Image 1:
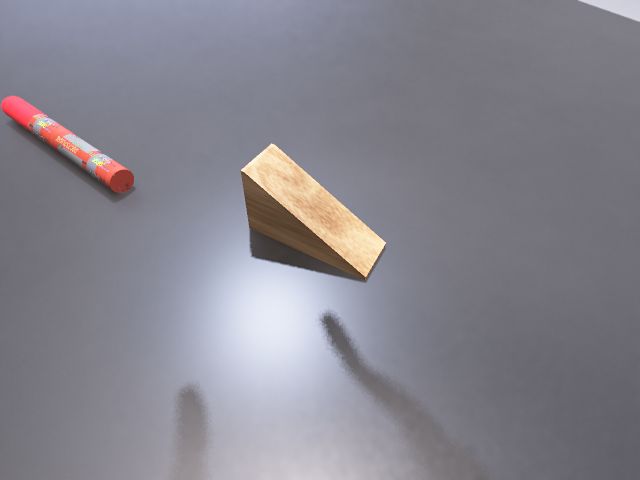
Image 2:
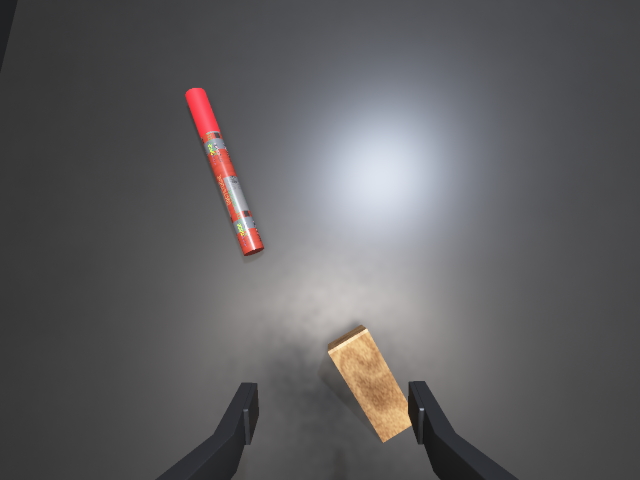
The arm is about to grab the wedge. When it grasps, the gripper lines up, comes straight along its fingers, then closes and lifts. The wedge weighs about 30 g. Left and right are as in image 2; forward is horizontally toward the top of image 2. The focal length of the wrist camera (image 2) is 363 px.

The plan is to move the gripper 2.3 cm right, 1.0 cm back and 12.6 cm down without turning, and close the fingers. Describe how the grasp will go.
It's held firmly, and lifts cleanly.
